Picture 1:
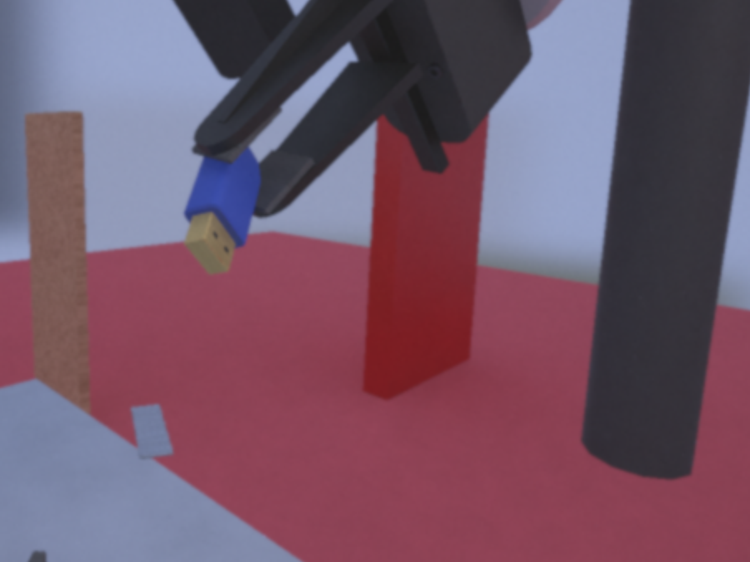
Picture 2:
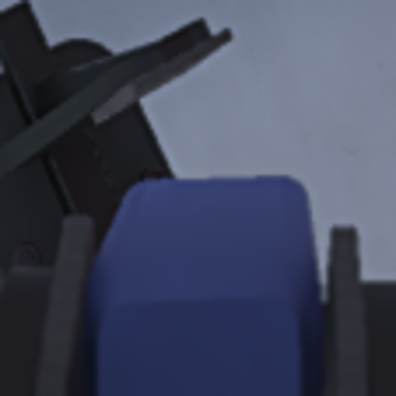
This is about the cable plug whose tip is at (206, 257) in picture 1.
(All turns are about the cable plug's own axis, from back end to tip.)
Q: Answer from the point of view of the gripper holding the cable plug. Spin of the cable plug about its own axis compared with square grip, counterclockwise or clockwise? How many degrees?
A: counterclockwise, 4 degrees
